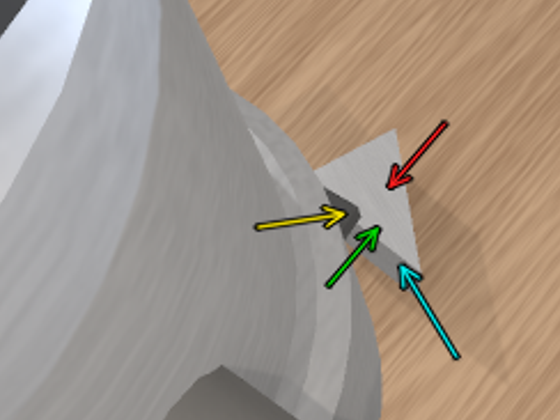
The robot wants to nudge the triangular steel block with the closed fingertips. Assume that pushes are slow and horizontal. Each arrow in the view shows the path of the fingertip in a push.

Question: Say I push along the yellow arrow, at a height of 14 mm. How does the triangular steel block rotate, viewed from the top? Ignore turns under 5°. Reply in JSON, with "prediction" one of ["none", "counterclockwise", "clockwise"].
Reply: {"prediction": "clockwise"}
